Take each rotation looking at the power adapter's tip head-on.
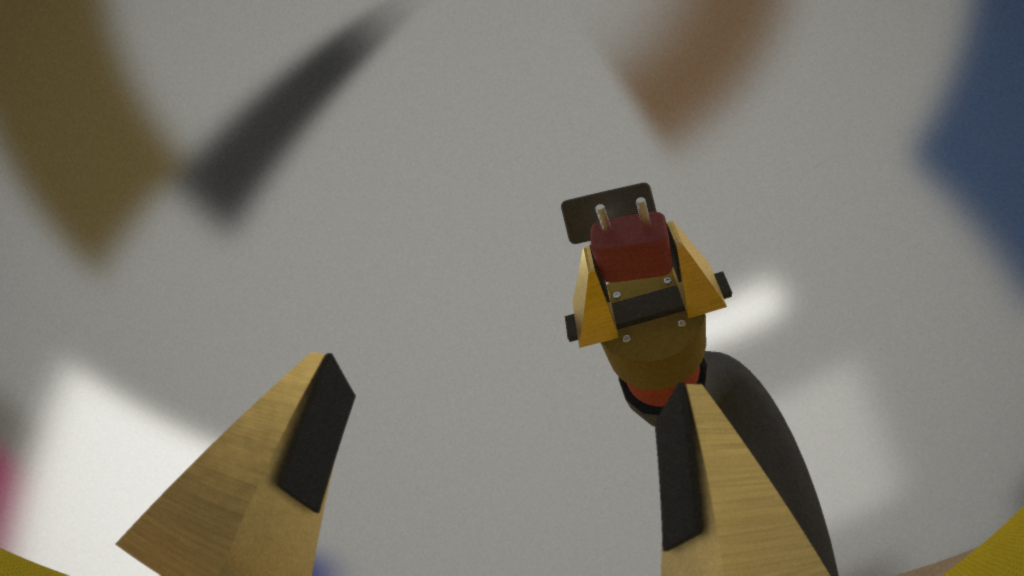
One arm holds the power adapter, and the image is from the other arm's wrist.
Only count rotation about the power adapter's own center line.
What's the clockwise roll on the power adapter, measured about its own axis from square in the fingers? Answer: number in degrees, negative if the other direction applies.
11

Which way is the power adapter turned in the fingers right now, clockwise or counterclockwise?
clockwise
